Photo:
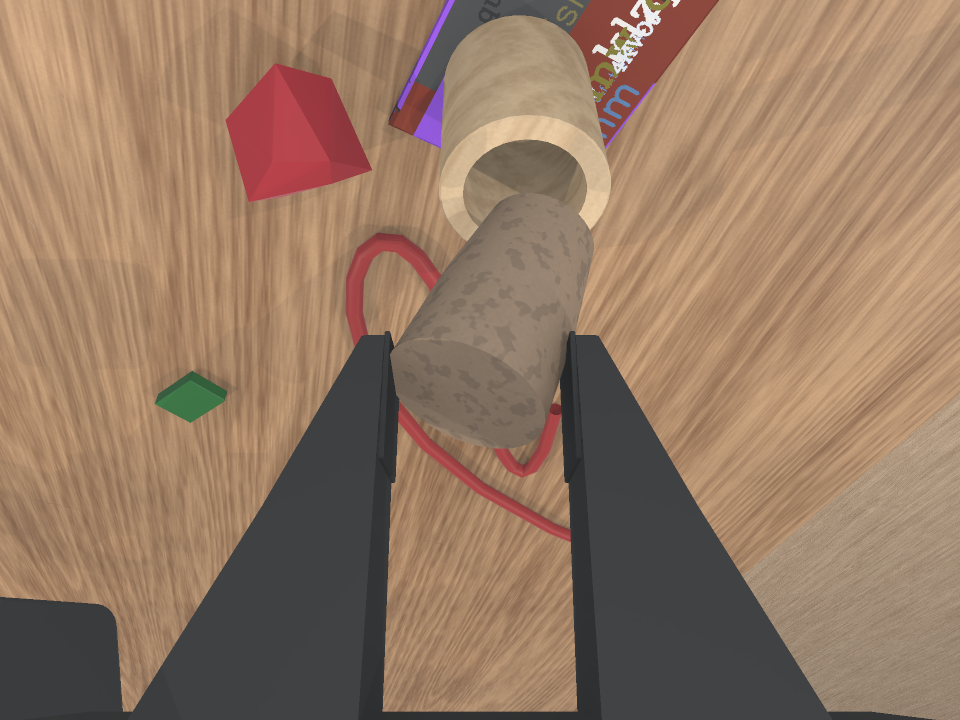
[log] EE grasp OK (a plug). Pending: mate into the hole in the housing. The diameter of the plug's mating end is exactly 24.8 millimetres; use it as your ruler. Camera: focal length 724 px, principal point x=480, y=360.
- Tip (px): x=539, y=239
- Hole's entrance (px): x=524, y=194
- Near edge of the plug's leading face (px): x=536, y=193
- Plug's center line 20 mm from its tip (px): x=503, y=314
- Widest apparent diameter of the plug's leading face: 111 px
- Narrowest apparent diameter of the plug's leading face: 81 px
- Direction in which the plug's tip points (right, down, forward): [0.35, -0.73, 0.58]

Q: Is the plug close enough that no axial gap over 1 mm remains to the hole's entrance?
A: No
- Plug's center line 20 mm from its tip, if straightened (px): x=547, y=316
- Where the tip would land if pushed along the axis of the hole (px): x=534, y=185

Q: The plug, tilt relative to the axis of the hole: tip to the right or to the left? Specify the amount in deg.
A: 21° right

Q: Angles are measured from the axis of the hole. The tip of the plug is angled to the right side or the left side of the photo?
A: It is angled to the right side.

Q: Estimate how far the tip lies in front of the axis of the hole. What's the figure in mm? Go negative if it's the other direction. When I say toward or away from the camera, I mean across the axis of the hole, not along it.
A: 1.9

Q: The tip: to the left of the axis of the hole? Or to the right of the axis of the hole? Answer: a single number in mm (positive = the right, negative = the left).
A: 2.1

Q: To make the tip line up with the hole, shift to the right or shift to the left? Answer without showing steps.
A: Left
